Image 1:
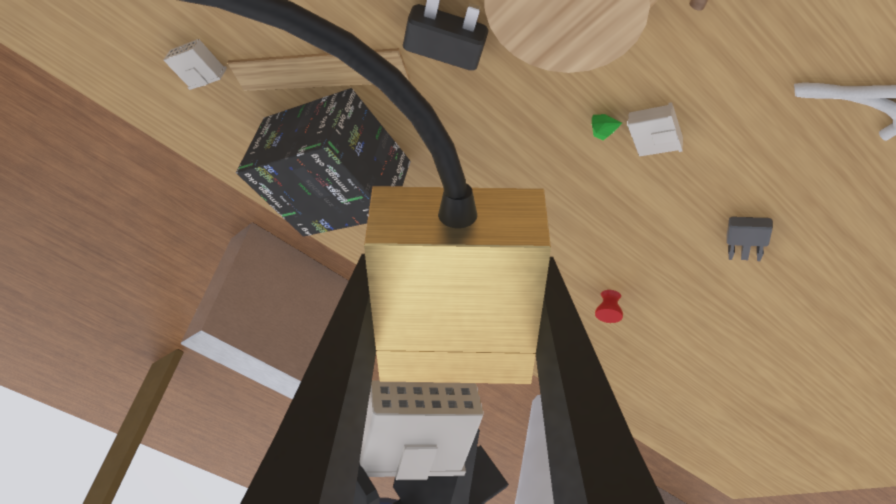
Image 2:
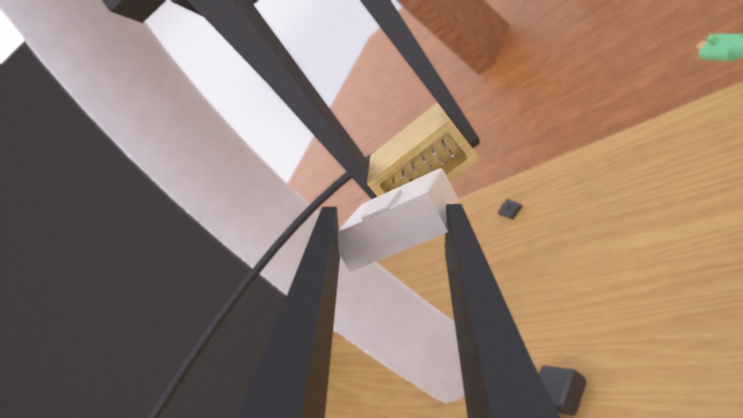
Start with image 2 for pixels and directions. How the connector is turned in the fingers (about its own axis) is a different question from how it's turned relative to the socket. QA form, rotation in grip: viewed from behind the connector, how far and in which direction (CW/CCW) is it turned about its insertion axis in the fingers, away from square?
28° CCW

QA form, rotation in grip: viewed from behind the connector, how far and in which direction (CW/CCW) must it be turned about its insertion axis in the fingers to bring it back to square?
28° CW

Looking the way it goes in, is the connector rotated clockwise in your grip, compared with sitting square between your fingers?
No

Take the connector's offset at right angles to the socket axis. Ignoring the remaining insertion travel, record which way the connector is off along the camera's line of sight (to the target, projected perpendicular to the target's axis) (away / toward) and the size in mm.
Away, 3.5 mm

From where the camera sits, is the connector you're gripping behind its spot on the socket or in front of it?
Behind

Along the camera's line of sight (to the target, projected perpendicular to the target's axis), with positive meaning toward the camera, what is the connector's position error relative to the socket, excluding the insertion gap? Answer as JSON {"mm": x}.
{"mm": -3.5}

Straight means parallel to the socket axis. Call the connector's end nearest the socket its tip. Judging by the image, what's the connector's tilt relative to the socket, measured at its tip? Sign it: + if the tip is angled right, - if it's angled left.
14°

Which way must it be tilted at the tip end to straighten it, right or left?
left

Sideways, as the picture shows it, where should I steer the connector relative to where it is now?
Further right

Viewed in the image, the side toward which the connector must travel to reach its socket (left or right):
Right

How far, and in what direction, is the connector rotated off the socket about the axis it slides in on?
10 degrees clockwise

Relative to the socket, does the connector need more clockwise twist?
No.

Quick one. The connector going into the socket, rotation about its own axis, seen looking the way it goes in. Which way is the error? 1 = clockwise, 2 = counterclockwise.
1
